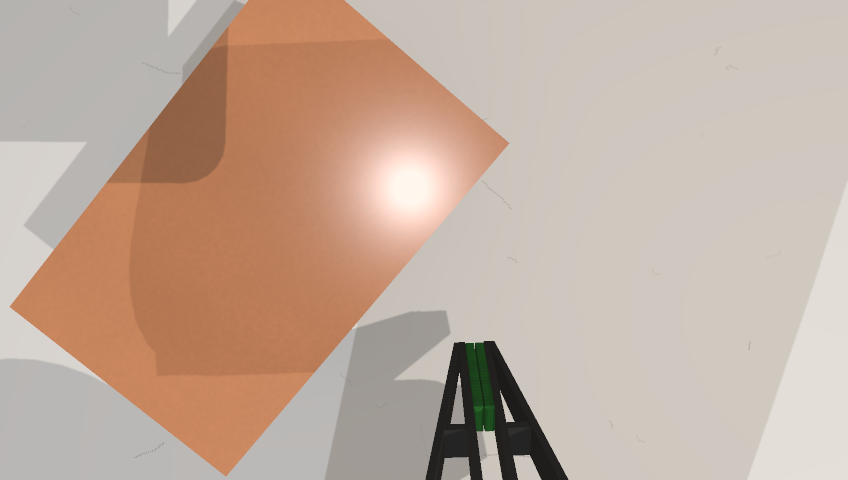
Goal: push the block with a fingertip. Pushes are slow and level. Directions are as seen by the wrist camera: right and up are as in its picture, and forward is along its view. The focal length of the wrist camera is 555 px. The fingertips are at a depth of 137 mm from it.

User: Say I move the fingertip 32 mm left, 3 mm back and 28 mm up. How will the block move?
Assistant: It slides along with almost no turn.
